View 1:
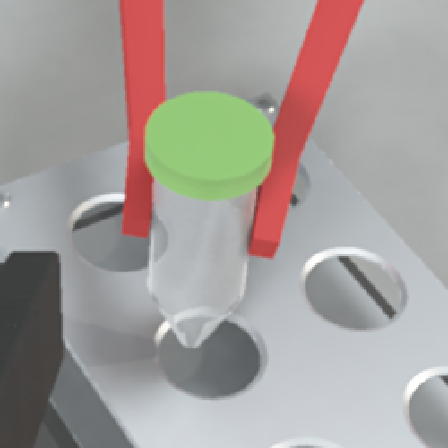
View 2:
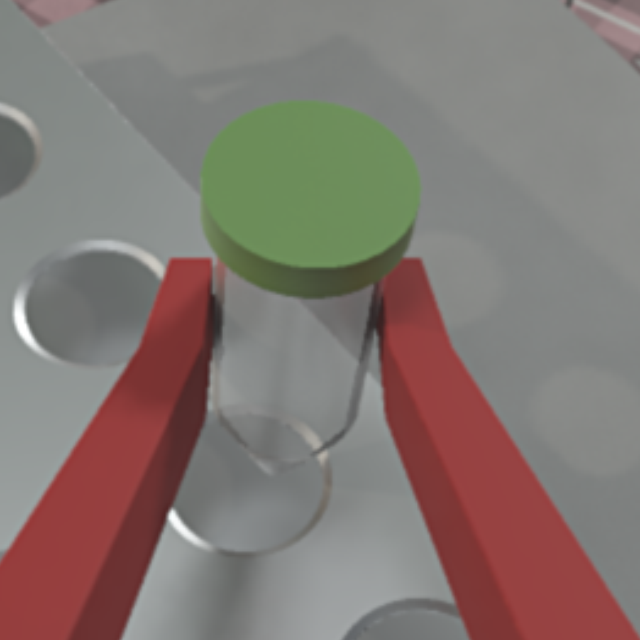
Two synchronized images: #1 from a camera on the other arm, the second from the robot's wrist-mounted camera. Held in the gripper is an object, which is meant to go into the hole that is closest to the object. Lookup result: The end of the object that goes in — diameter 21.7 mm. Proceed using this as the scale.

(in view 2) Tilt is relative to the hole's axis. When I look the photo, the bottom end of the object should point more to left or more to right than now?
right

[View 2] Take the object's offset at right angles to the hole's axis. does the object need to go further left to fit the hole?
yes

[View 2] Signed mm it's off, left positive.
-5 mm

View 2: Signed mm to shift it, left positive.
5 mm
